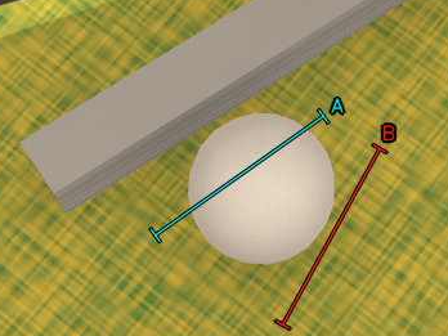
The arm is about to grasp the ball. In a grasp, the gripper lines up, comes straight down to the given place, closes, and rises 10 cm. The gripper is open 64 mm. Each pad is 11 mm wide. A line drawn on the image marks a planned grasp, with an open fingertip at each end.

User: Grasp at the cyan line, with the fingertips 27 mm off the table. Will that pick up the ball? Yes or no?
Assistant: Yes
